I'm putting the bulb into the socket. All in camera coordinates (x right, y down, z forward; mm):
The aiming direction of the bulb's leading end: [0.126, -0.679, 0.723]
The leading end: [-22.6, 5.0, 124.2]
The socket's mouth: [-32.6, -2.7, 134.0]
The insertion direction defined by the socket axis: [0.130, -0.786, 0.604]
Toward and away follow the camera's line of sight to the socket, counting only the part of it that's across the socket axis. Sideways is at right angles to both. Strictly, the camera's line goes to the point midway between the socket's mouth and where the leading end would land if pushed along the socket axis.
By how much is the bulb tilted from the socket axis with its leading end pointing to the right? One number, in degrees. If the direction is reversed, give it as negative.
3
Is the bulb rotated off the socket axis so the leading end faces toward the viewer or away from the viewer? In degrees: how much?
9° away
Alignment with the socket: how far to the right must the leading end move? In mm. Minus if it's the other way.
-10
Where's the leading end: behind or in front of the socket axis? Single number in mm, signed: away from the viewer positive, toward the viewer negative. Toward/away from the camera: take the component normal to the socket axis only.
-7
